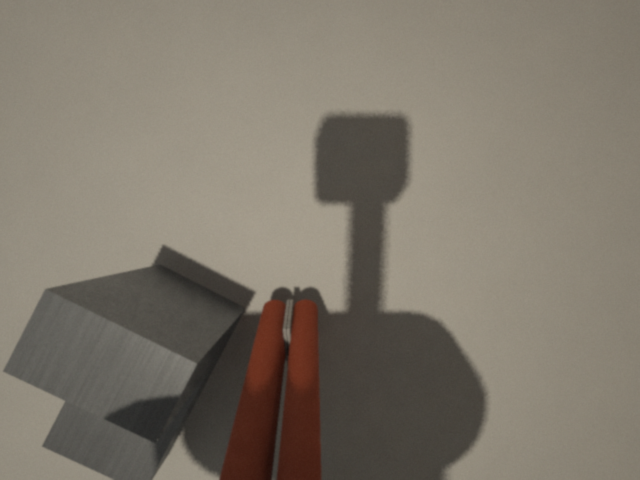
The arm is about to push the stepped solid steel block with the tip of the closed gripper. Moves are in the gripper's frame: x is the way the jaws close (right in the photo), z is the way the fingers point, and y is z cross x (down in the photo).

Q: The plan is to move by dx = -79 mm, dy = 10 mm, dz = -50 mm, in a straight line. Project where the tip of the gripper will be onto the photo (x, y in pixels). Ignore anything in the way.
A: (9, 474)

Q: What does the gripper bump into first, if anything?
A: The stepped solid steel block
